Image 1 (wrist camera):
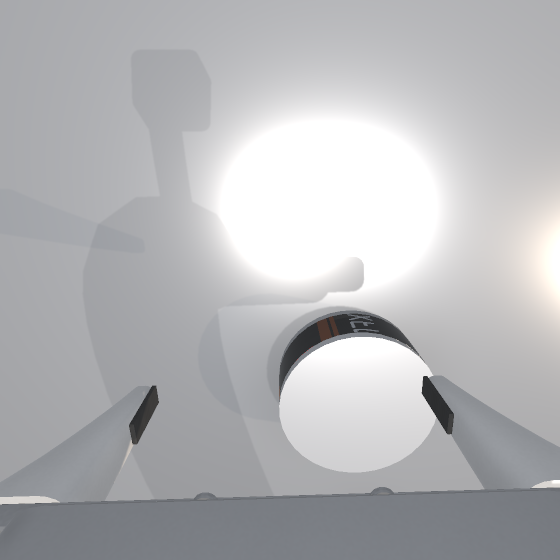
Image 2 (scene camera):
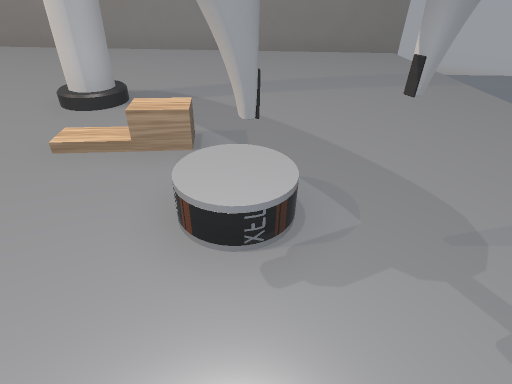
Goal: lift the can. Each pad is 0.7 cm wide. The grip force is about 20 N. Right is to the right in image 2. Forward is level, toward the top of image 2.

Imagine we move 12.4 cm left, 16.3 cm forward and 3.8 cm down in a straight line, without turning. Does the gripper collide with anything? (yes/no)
no
